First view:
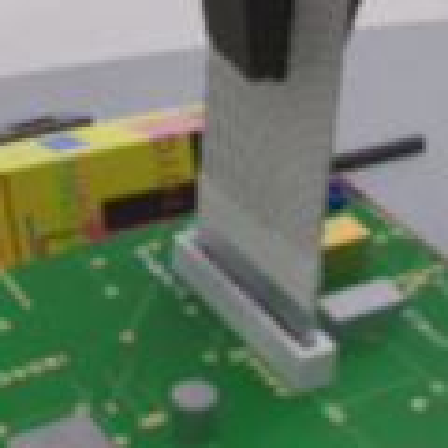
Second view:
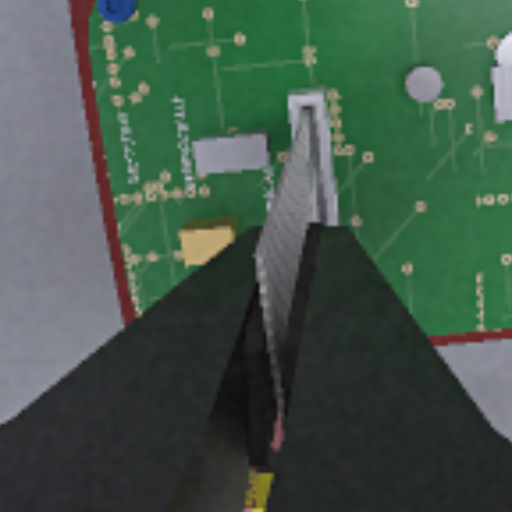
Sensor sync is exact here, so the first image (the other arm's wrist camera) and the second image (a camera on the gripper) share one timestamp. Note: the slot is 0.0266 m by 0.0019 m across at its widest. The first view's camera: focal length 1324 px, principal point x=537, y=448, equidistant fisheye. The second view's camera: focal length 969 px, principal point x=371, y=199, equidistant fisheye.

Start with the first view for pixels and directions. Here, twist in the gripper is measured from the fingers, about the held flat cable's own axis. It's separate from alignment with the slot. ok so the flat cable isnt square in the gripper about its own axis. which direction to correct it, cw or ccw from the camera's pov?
cw
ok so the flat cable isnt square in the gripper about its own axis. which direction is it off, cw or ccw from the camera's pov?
ccw
